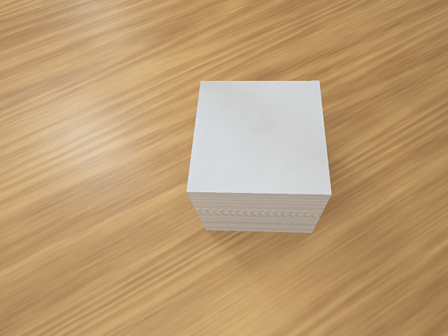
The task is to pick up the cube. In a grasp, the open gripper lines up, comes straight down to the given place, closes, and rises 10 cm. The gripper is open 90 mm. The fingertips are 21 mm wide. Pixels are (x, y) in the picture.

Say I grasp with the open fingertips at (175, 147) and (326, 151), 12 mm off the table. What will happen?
It's held firmly, and lifts cleanly.
